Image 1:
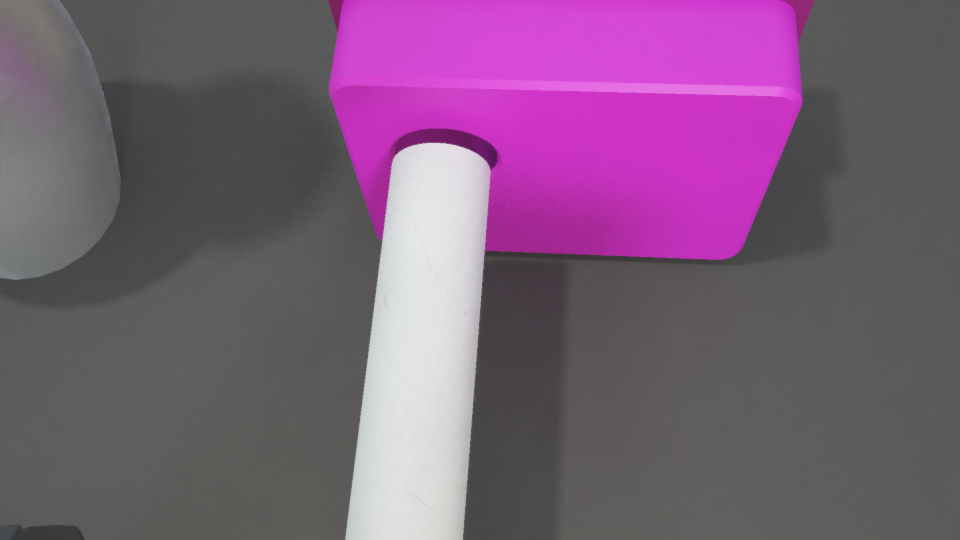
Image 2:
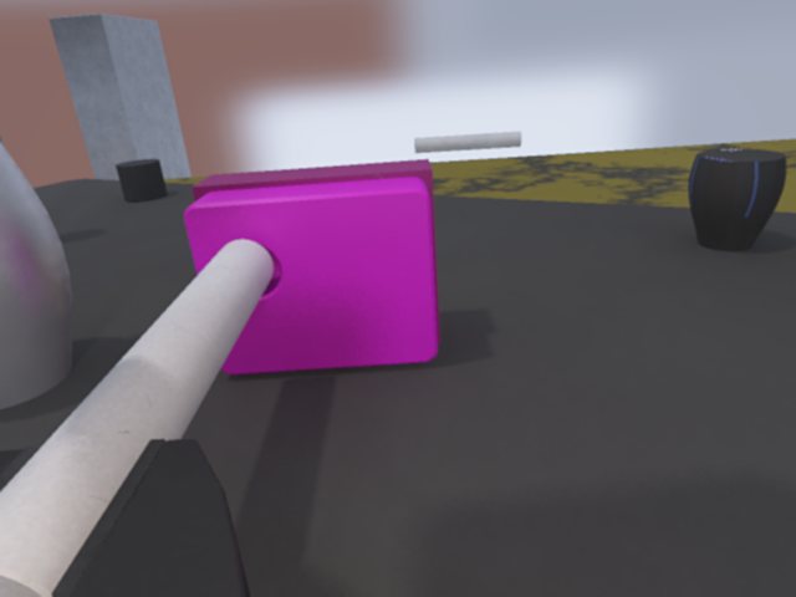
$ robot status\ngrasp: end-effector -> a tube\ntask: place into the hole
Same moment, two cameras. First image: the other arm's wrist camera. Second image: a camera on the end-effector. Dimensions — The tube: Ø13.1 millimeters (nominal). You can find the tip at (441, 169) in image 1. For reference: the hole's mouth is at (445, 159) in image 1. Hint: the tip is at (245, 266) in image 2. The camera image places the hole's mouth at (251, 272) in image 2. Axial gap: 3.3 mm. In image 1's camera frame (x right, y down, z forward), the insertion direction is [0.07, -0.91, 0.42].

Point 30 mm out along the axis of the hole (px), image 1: (425, 367)
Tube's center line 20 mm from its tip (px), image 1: (427, 308)
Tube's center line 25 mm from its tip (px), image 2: (213, 310)
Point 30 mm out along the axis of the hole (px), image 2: (214, 327)
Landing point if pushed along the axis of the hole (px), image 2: (248, 261)
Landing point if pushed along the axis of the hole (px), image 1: (443, 148)
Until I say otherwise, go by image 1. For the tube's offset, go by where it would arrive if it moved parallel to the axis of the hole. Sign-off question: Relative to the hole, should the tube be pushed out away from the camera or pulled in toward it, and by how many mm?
Out away from the camera, 2.7 mm
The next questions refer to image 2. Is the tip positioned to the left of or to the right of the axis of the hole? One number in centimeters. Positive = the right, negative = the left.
-0.03
